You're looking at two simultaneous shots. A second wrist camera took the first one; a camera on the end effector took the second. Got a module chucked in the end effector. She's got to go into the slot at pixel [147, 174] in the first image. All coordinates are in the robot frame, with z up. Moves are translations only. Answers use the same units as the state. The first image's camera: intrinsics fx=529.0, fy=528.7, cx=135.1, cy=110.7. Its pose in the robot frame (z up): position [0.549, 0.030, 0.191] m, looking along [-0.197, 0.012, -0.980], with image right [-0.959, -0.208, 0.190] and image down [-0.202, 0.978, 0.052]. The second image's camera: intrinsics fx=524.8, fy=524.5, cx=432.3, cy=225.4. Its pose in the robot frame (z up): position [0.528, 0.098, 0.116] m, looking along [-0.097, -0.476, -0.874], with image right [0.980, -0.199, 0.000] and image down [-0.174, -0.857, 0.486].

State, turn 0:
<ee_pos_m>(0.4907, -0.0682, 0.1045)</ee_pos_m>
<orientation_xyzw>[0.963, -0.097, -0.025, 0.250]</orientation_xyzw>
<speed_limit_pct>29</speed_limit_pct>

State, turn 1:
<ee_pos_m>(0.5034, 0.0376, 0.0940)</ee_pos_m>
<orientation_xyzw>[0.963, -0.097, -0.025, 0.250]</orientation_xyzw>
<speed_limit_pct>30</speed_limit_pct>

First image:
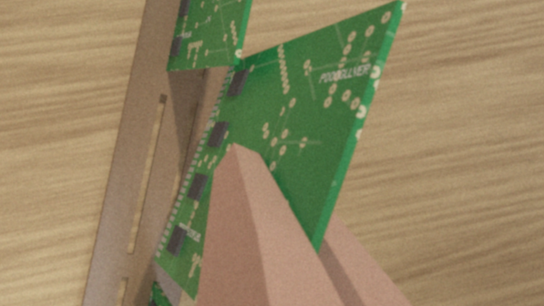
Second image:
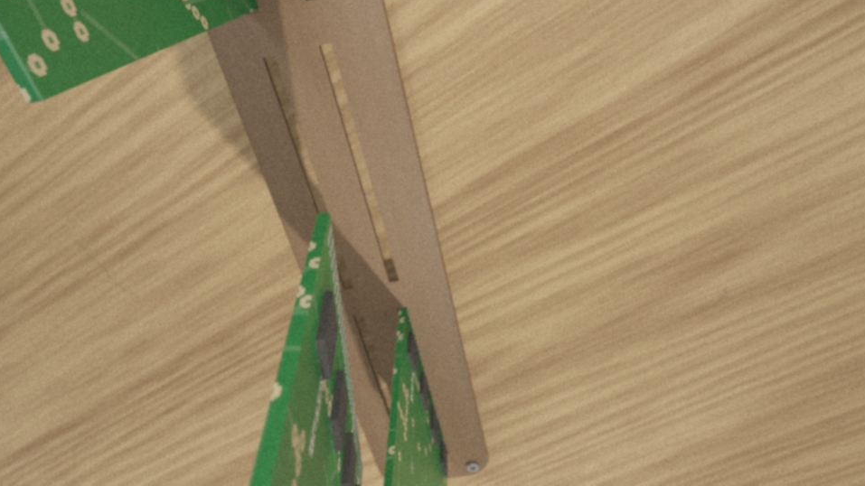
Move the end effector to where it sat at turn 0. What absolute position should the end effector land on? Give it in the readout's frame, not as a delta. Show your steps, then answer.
Now at (0.5034, 0.0376, 0.0940)
Move by (-0.0127, -0.1058, 0.0105)
x: 0.5034 - 0.0127 = 0.4907
y: 0.0376 - 0.1058 = -0.0682
z: 0.0940 + 0.0105 = 0.1045
=> (0.4907, -0.0682, 0.1045)
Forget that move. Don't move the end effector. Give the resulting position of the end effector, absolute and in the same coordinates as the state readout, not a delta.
(0.5034, 0.0376, 0.0940)
